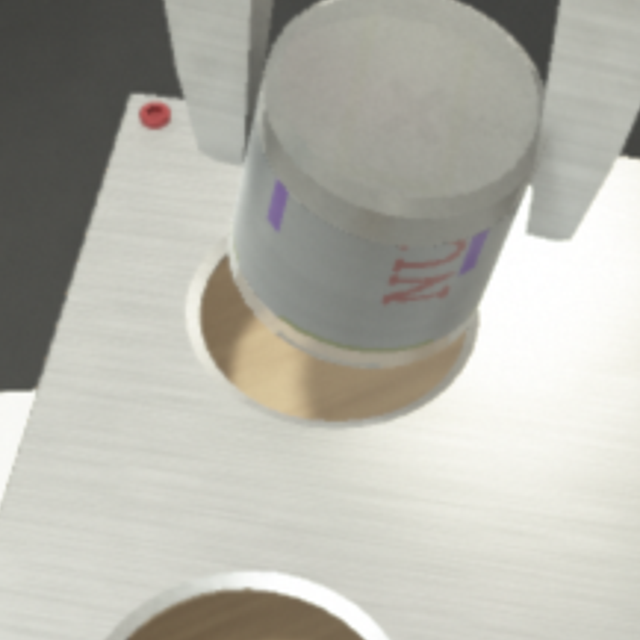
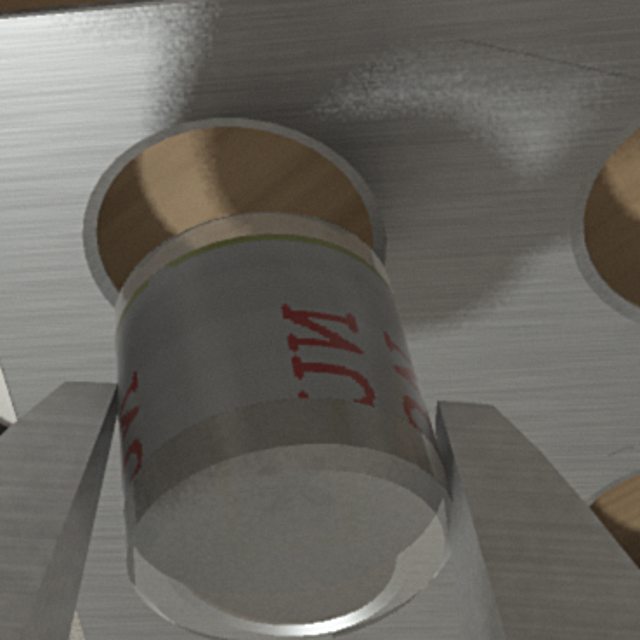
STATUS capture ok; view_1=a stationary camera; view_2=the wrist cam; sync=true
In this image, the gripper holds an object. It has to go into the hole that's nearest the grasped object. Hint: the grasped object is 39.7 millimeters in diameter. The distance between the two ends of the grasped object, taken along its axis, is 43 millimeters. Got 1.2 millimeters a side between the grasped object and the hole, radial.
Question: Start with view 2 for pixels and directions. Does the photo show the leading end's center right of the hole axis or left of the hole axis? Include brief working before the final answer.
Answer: Leading end at (251, 307), hole at (233, 247)
Gap along the axis ≈ 13.3 mm
Pushed straight in, it lands at (256, 250)
Its miss has a component of 23.0 px right
Scale that way ≈ 6.61 px/mm
Offset = 23.0 / 6.61 = 3.5 mm
Final answer: right

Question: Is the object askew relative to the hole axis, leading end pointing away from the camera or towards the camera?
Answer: towards

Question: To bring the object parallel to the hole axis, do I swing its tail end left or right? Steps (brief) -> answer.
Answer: Leading end at (251, 307)
30 mm back along its center line: (280, 476)
If it were straight, that would be at (240, 463)
The difference has a component of 41.2 px right
At about 8.03 px/mm, that's 41.2 / 8.03 = 5.1 mm
Its tail end leans asin(5.1 / 30) = 10° that way, so its leading end points left
Final answer: left
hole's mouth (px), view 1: (332, 310)
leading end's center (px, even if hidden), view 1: (356, 262)
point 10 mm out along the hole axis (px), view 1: (334, 268)
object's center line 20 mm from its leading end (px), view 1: (379, 186)
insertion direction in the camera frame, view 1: [0.02, 0.67, 0.75]
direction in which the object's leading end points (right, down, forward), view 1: [-0.11, 0.56, 0.82]
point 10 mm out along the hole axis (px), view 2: (229, 289)
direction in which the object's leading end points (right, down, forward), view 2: [-0.09, -0.65, 0.75]
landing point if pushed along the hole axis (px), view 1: (353, 317)
